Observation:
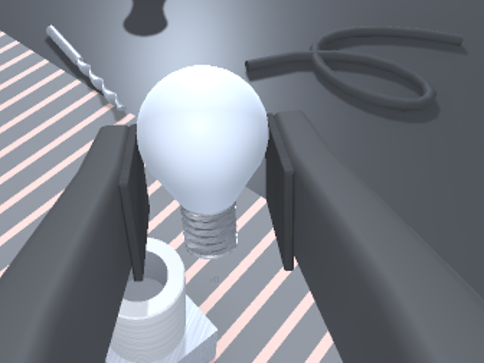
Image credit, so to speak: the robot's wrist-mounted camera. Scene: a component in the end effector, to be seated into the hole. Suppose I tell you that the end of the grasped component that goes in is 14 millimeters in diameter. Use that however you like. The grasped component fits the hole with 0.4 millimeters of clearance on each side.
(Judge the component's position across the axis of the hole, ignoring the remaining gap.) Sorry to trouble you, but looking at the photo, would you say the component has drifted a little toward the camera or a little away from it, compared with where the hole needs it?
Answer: away
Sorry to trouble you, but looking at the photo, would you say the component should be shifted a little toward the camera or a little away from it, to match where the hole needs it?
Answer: toward
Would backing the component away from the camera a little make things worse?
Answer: Yes
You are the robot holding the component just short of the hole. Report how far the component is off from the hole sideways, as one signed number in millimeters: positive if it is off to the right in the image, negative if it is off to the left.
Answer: +18.6 mm
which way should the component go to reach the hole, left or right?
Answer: left
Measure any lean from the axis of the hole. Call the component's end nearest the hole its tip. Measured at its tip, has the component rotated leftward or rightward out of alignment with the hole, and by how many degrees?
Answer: Rightward, 4°
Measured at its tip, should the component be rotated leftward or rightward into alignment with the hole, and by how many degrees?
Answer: Leftward, 4°
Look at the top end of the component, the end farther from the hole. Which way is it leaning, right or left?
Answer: Left
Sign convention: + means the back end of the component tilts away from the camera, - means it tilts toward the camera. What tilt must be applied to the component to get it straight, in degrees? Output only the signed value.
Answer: -19
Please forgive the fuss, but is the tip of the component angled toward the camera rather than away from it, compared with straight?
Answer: Yes
